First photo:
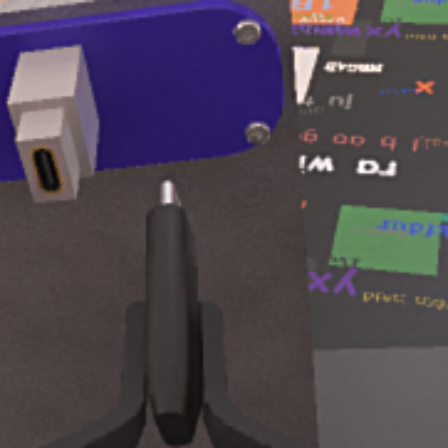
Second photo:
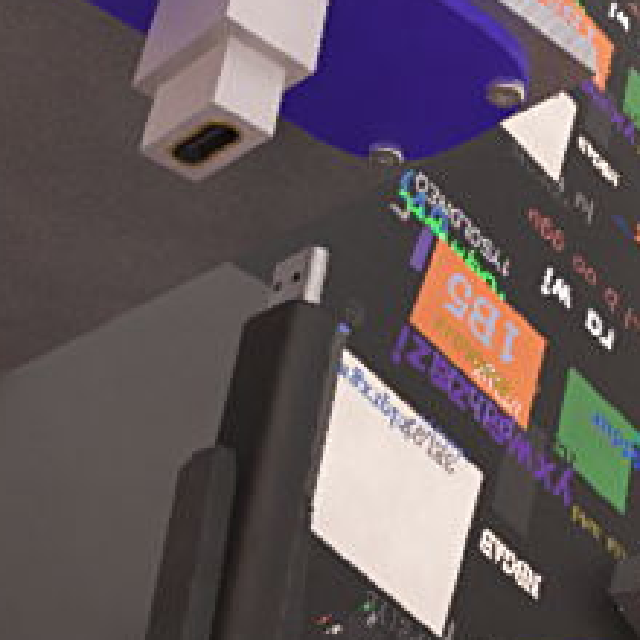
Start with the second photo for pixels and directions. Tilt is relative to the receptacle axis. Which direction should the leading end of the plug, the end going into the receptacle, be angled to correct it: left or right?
left
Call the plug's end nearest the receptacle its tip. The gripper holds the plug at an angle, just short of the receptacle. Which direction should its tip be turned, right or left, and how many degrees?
Left, 2.0 degrees
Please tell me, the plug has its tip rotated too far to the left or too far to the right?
Too far to the right.
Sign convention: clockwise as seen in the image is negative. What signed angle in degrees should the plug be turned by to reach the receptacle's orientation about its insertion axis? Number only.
-5.7
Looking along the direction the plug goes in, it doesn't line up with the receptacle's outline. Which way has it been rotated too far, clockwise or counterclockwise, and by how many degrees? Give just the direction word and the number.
counterclockwise 5.7
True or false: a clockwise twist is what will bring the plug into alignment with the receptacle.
True
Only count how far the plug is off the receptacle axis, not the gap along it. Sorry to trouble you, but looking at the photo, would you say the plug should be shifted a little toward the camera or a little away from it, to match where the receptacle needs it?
toward
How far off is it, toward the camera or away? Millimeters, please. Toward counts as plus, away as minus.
-16.6 mm
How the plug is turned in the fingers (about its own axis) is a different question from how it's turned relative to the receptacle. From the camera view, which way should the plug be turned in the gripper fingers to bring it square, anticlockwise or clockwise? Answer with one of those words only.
clockwise
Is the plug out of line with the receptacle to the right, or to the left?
right
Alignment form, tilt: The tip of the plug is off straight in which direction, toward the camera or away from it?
The tip is off straight by 2.5° toward the camera.
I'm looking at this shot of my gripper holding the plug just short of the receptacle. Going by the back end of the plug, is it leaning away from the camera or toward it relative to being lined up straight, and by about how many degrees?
Away from the camera, 2.5°
